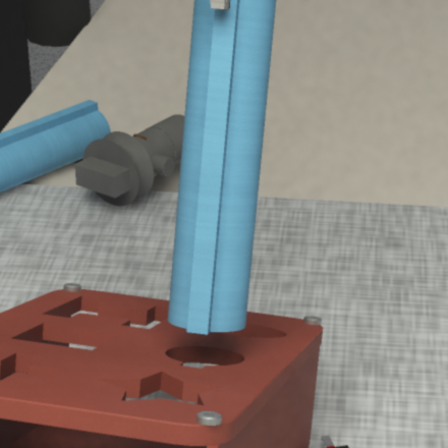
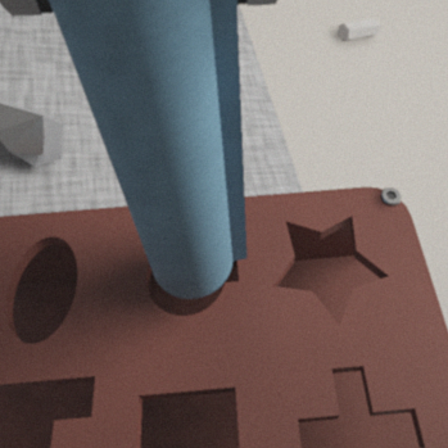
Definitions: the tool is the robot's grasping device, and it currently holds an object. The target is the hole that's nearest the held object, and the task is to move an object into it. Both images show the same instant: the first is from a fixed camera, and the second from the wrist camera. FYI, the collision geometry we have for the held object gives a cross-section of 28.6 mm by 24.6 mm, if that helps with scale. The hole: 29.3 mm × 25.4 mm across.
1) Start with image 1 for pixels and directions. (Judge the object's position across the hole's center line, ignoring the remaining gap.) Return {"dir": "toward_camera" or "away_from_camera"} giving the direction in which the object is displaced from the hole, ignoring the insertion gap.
{"dir": "toward_camera"}

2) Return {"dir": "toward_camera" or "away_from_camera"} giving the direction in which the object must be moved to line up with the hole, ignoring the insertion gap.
{"dir": "away_from_camera"}
